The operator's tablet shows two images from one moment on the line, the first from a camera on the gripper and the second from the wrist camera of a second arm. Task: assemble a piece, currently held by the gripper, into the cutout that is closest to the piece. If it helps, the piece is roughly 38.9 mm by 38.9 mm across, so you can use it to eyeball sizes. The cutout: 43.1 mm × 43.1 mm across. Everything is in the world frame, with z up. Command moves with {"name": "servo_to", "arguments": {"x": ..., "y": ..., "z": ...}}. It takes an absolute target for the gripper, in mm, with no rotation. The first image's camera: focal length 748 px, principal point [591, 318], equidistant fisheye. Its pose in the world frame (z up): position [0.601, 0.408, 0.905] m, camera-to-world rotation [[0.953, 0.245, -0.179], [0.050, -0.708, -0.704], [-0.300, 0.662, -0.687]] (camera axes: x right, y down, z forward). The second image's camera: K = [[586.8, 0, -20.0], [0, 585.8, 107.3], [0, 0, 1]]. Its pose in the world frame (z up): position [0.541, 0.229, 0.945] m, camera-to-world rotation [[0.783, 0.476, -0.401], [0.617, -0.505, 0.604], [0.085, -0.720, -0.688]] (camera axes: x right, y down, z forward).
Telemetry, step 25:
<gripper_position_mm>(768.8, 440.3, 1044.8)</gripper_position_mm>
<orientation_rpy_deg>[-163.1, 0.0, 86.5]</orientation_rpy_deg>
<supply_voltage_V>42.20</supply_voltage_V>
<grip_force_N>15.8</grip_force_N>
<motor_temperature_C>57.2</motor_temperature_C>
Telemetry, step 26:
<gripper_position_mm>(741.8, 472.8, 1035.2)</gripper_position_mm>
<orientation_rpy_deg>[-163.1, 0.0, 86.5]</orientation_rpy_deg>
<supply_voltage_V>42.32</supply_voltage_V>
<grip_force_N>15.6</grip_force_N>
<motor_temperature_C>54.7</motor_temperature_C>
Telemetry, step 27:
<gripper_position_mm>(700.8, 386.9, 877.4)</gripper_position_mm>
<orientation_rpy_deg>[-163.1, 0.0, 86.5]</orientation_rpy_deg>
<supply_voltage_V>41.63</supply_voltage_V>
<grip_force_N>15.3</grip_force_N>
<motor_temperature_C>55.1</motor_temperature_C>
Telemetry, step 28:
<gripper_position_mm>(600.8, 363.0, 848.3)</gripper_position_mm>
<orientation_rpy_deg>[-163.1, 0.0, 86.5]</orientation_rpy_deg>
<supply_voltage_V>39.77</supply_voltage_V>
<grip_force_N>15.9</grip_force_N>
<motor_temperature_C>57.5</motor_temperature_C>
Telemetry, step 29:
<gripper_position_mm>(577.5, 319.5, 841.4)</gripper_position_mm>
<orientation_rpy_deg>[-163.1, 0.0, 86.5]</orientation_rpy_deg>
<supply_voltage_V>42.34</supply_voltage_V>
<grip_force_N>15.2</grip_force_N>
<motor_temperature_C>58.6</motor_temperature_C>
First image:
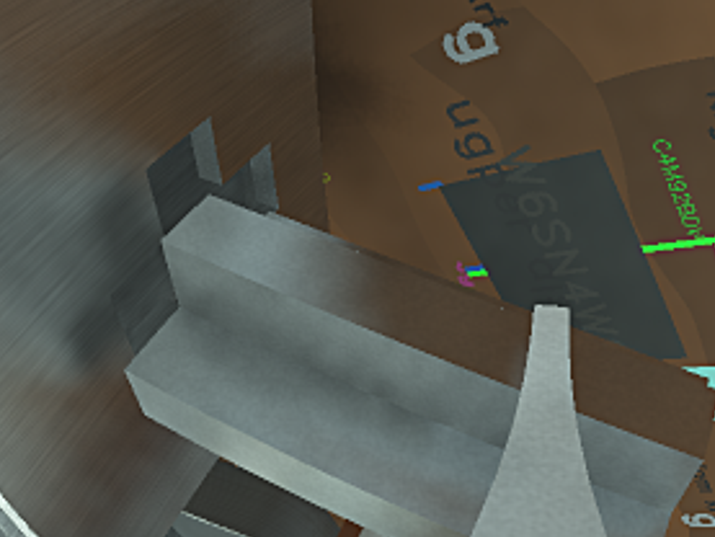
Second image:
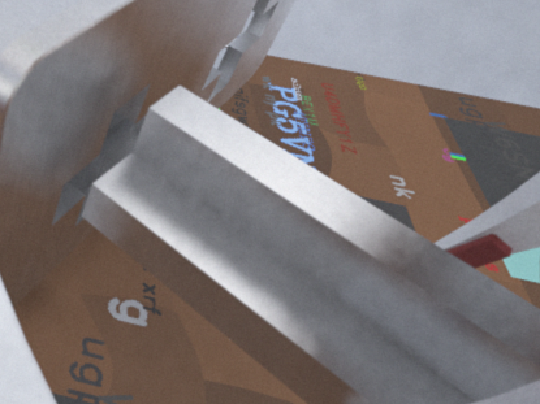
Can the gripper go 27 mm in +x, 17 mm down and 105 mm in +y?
{"name": "servo_to", "arguments": {"x": 604.5, "y": 424.5, "z": 824.4}}
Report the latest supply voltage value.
42.34 V
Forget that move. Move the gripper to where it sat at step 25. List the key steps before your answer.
Now at (577.5, 319.5, 841.4)
Move by (191.3, 120.8, 203.4)
x: 577.5 + 191.3 = 768.8
y: 319.5 + 120.8 = 440.3
z: 841.4 + 203.4 = 1044.8
Answer: {"name": "servo_to", "arguments": {"x": 768.8, "y": 440.3, "z": 1044.8}}
